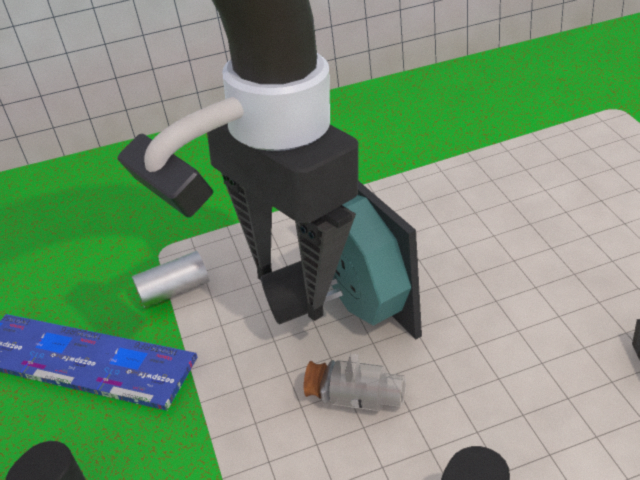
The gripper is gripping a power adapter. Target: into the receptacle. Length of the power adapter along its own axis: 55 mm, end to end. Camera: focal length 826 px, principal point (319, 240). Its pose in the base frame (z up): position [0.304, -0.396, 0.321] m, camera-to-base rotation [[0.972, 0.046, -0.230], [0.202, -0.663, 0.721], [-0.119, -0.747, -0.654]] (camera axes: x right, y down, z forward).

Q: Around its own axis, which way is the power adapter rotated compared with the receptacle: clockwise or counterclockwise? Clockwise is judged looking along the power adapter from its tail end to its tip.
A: Counterclockwise
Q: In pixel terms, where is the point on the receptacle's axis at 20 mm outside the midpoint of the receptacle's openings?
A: (321, 283)
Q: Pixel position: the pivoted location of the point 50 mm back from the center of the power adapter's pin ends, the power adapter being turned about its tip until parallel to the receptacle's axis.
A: (278, 303)
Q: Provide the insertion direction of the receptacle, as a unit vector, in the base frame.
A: [0.73, 0.68, 0.00]
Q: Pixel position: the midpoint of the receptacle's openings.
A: (344, 271)
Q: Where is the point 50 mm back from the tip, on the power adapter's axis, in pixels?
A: (274, 298)
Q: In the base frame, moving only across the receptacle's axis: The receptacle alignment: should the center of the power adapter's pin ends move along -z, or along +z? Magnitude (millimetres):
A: +z, 5 mm
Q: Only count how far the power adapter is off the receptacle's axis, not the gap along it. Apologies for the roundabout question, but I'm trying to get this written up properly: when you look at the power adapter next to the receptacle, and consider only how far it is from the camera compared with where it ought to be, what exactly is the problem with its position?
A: It's too far from the camera
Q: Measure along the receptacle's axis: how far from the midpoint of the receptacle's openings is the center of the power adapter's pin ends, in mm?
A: 5 mm
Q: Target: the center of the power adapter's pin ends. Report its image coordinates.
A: (335, 274)
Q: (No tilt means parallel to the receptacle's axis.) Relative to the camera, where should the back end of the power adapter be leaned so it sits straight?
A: Toward the camera
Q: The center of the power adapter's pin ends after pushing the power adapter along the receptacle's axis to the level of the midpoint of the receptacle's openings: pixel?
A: (340, 272)
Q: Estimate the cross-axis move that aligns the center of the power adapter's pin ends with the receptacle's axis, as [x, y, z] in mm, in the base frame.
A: [3.9, -4.2, 4.7]
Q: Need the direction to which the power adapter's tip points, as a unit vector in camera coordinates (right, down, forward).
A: [0.93, -0.36, 0.02]
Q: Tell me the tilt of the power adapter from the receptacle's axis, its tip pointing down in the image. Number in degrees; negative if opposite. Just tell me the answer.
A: 5.7
